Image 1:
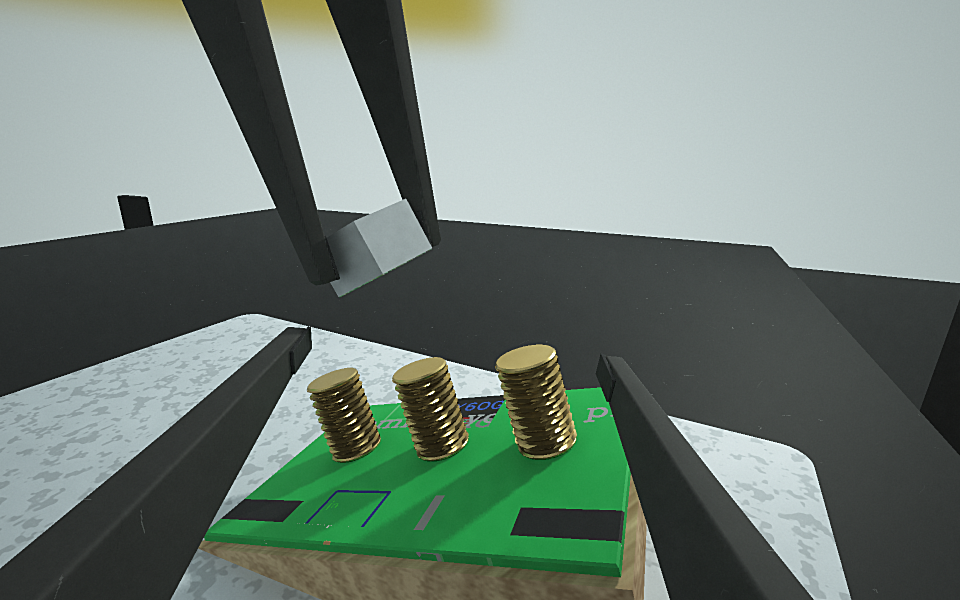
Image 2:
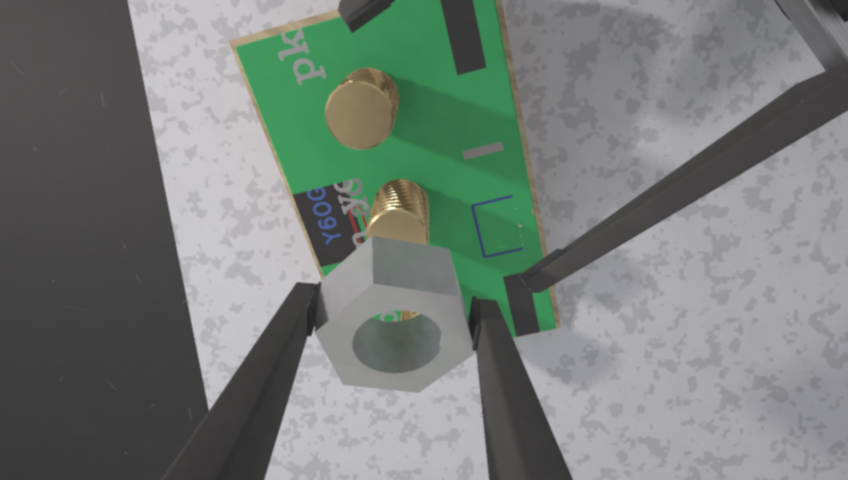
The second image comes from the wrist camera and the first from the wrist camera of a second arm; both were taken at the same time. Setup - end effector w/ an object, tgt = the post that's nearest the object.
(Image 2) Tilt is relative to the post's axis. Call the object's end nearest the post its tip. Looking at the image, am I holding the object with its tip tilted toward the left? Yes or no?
Yes

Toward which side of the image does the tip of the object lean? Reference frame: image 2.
Left

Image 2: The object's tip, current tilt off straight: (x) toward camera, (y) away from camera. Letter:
x

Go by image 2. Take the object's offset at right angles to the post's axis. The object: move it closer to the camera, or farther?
Farther

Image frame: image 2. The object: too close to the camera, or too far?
Too close

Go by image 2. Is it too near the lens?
Yes

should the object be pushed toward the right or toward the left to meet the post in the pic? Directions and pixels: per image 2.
toward the left
